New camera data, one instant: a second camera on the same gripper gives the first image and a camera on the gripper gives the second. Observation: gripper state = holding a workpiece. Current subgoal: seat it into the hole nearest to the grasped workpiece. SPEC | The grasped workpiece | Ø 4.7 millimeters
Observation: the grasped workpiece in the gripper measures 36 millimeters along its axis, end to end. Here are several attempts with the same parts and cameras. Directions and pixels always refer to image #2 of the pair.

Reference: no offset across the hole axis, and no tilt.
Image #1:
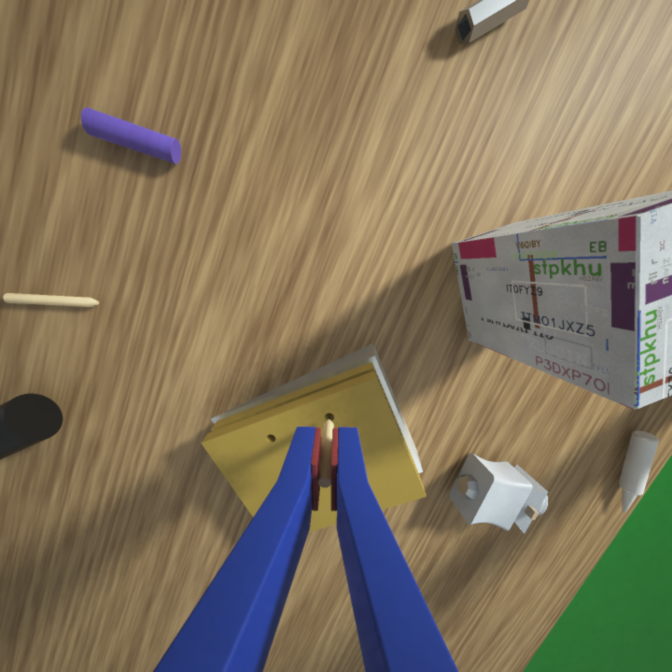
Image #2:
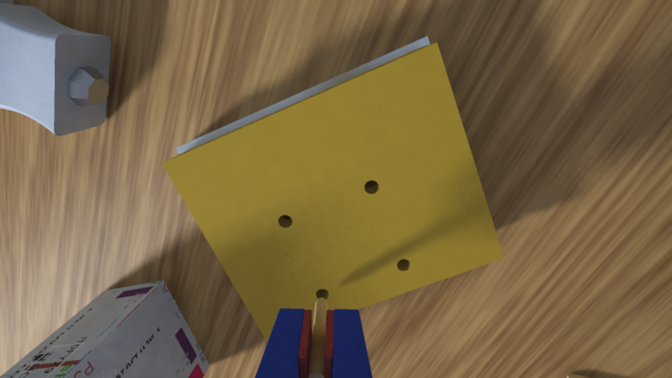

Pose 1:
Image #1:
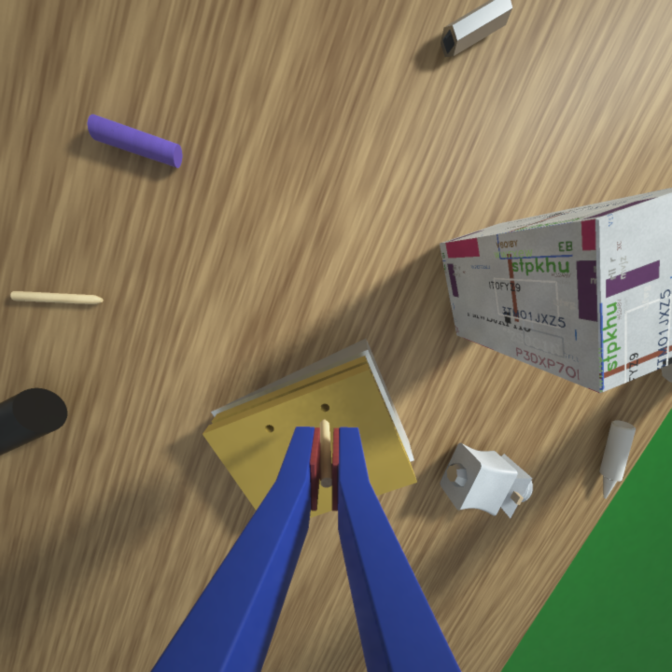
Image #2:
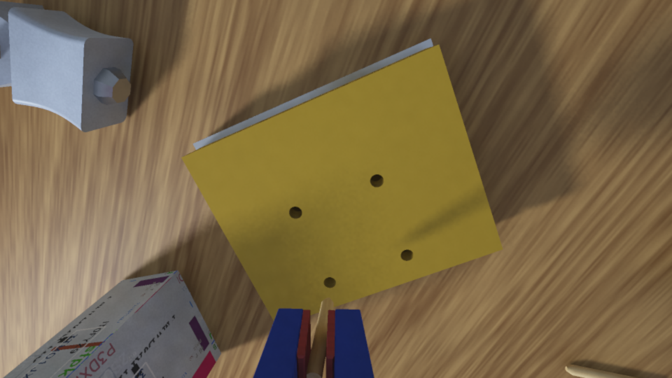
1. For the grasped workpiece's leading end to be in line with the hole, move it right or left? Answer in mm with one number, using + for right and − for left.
0.0
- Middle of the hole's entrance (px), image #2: (329, 282)
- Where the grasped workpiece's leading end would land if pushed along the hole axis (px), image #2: (329, 282)
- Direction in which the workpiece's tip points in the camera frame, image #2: [0.09, -0.31, 0.95]

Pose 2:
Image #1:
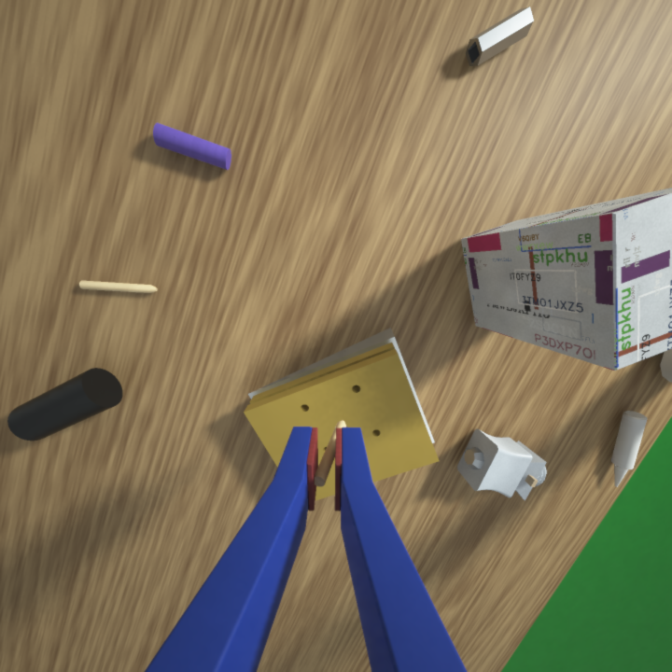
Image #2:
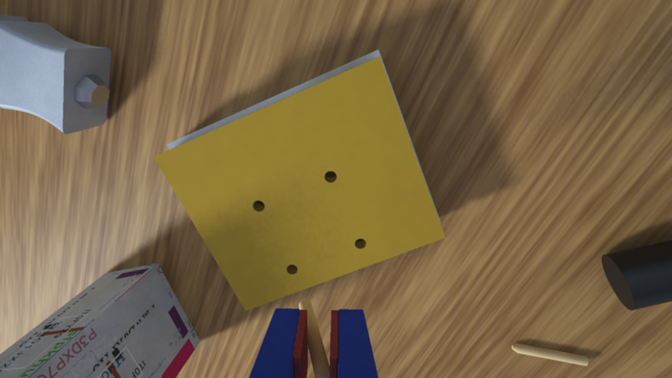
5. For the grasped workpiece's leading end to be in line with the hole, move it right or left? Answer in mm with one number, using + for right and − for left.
-7.2
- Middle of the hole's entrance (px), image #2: (292, 269)
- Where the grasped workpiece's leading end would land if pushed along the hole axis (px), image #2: (309, 263)
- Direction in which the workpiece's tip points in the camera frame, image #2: [-0.24, -0.30, 0.92]

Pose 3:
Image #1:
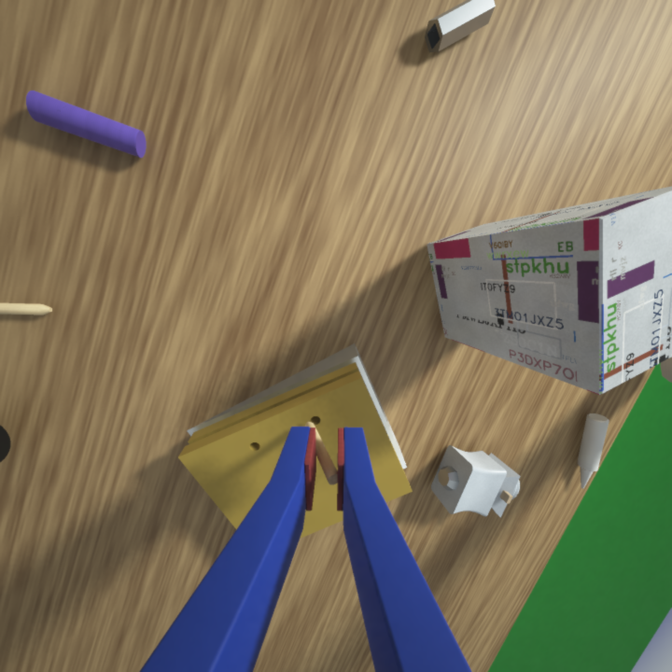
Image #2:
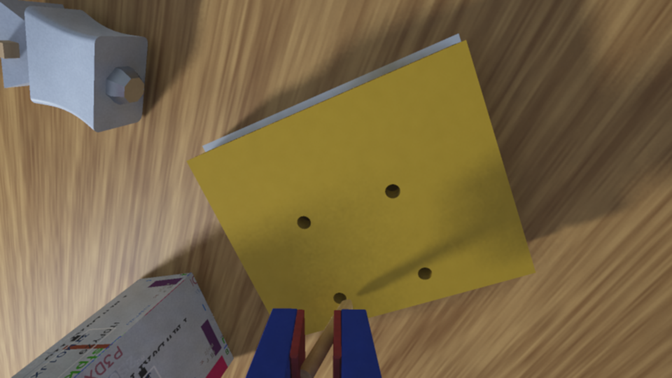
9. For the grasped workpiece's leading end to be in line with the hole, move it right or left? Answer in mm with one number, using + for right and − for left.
-3.7
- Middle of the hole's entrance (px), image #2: (339, 298)
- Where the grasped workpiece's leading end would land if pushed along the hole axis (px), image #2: (349, 298)
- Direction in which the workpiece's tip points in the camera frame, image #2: [0.38, -0.30, 0.87]

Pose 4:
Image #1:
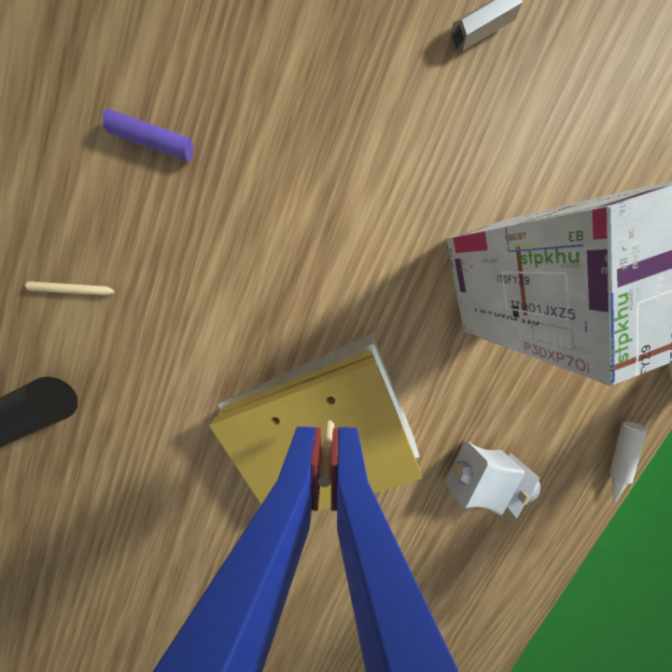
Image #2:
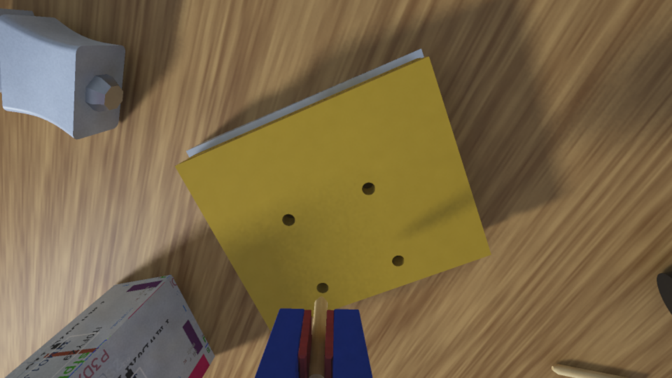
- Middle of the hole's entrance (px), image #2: (322, 287)
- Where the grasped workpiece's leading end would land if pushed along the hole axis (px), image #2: (322, 279)
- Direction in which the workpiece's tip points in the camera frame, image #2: [0.00, -0.33, 0.94]
